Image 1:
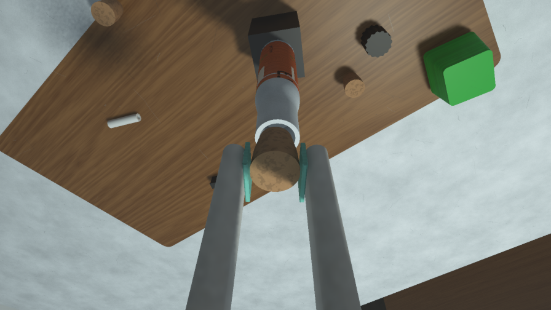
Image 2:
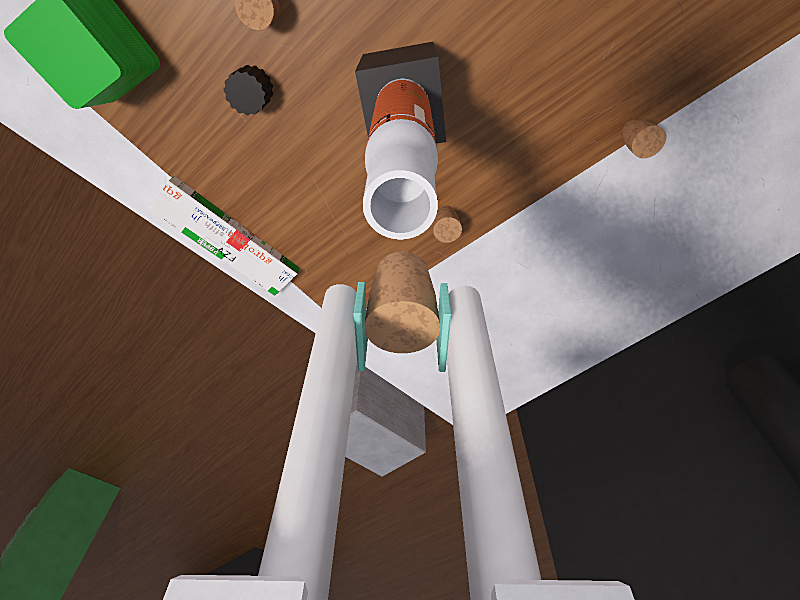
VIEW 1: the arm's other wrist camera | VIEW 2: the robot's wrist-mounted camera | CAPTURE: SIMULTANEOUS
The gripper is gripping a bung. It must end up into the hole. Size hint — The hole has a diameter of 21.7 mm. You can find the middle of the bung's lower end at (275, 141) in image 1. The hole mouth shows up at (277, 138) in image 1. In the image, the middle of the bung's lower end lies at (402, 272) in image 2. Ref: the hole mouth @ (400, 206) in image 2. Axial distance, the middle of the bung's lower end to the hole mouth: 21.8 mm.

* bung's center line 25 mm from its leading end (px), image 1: (275, 170)
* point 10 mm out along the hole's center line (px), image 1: (277, 148)

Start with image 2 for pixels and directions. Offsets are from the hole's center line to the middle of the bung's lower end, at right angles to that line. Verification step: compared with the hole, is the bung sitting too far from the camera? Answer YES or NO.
YES

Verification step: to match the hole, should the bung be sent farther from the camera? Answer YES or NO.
NO

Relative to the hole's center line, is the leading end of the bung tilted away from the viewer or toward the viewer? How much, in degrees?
toward, 5°

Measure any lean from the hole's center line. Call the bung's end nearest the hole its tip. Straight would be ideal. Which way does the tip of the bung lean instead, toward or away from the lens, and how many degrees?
Toward the lens, 5°
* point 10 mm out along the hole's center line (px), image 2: (399, 219)
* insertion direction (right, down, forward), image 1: [0.01, -0.63, 0.78]
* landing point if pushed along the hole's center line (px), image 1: (275, 119)
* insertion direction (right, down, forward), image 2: [0.01, -0.61, 0.79]
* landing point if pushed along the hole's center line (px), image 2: (402, 240)
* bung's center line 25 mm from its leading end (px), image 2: (402, 325)
